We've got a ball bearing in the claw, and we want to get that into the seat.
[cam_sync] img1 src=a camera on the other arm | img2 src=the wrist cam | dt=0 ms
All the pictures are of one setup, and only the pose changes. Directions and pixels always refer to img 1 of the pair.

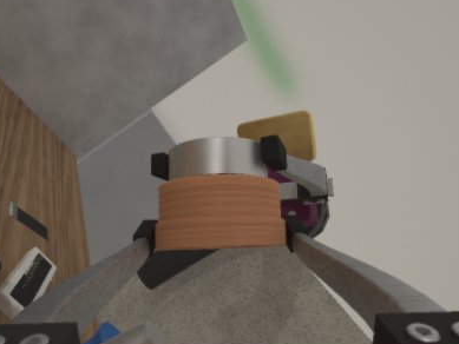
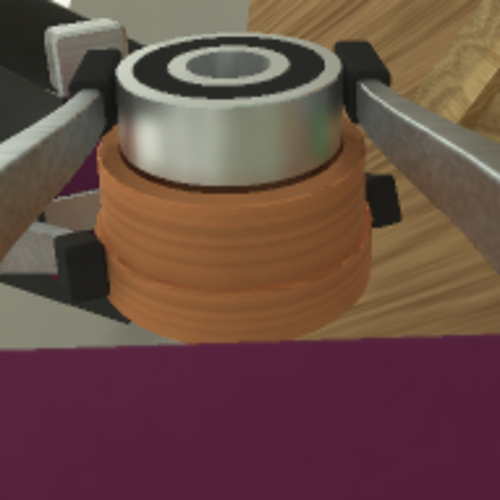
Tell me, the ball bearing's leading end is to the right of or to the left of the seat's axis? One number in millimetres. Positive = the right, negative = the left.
0
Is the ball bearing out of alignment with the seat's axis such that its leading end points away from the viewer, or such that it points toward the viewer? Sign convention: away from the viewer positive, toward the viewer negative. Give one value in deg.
0
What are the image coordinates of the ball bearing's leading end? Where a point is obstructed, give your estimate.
(218, 184)
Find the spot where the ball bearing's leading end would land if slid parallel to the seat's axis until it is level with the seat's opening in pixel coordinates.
(218, 187)

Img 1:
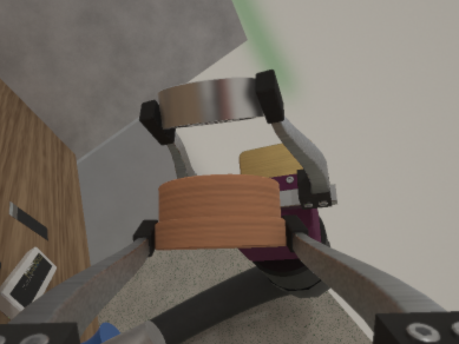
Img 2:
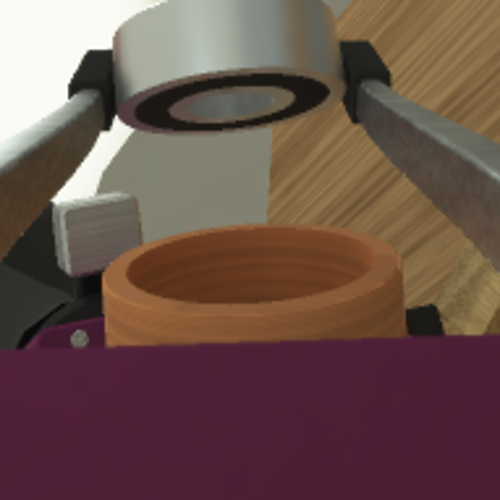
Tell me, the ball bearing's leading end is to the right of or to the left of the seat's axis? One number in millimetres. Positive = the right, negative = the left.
-1
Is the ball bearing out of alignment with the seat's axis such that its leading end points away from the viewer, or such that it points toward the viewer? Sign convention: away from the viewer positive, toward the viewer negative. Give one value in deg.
20
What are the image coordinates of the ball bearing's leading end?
(213, 122)
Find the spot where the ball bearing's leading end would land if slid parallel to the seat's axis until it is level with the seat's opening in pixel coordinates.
(215, 184)

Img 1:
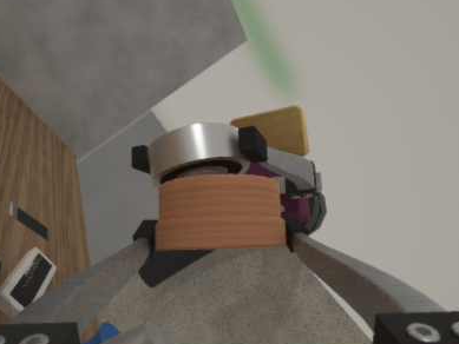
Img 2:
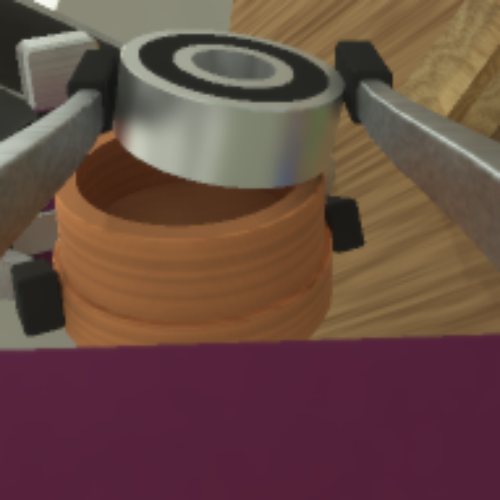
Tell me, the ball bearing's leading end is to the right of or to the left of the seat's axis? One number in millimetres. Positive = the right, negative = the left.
-7
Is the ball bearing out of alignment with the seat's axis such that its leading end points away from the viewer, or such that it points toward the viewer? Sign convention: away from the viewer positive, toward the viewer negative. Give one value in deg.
-4
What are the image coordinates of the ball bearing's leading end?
(201, 176)
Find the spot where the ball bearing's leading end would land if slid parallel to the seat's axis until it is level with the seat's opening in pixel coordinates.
(201, 188)
